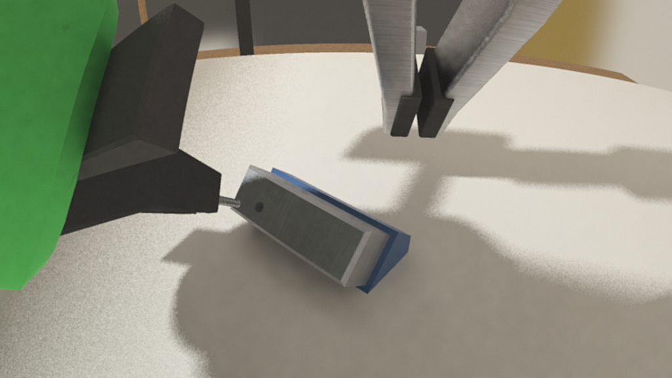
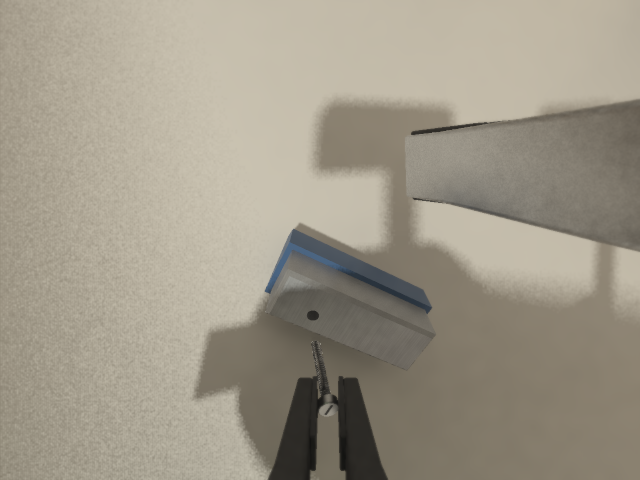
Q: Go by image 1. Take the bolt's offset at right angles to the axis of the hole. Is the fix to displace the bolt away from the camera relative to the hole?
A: Yes
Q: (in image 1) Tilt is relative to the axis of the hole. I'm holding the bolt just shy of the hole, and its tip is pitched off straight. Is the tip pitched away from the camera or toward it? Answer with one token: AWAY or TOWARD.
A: AWAY
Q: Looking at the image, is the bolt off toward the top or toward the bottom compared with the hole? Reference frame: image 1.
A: It's off toward the bottom of the image.
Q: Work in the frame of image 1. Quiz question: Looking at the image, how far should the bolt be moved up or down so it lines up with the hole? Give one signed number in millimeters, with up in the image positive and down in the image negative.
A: +0.9 mm
